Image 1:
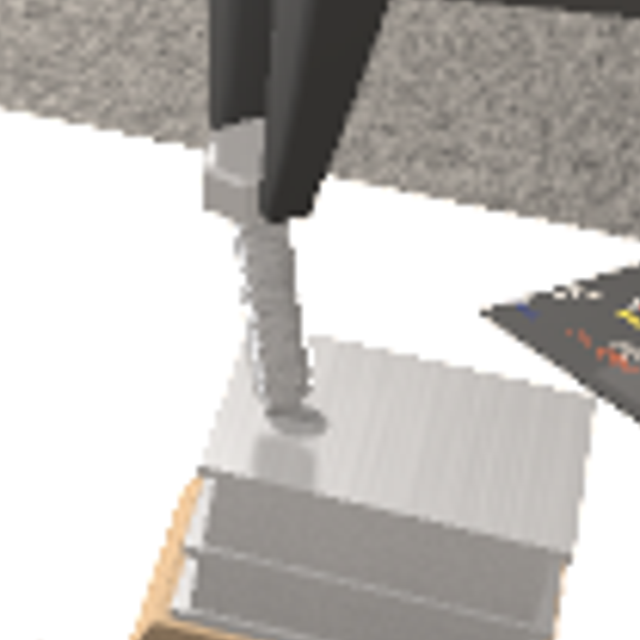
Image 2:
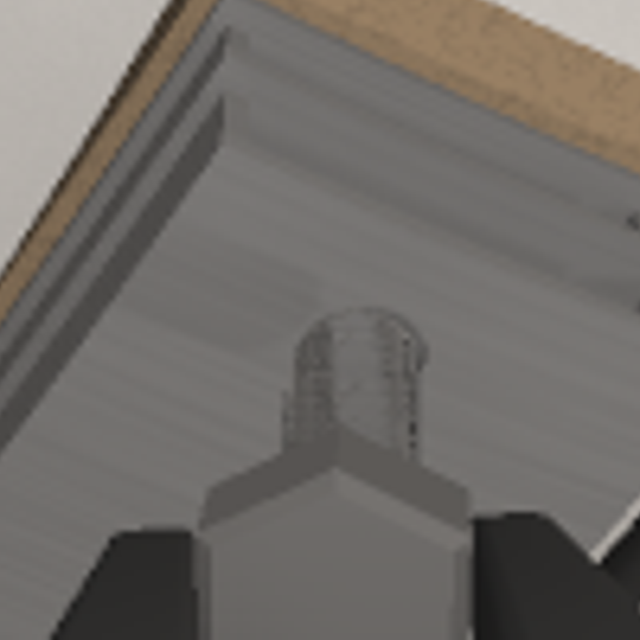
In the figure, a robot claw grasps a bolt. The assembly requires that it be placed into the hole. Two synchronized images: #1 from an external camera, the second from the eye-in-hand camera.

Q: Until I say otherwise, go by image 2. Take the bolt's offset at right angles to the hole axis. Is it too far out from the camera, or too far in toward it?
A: Too far in toward the camera, 5 mm.
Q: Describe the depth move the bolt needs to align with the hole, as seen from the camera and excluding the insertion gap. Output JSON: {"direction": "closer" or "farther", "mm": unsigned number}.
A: {"direction": "farther", "mm": 5}
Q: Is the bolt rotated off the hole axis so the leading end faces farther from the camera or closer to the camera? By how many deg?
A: farther, 18.5 degrees
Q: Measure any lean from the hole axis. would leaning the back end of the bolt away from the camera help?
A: yes
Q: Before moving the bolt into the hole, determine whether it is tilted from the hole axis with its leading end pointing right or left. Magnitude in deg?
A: right, 2.6 degrees
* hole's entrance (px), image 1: (297,420)
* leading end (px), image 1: (283,389)
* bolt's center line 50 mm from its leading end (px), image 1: (258,187)
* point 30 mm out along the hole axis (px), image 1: (326,289)
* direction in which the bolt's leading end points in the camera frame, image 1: [0.21, 0.73, 0.65]
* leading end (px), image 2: (355,363)
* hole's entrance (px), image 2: (361,356)
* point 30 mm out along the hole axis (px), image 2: (375,545)
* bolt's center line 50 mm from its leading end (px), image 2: (336,561)
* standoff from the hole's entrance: 8 mm
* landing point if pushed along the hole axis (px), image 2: (352,317)
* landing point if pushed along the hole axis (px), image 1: (275,424)
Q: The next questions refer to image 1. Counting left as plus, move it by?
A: -4 mm
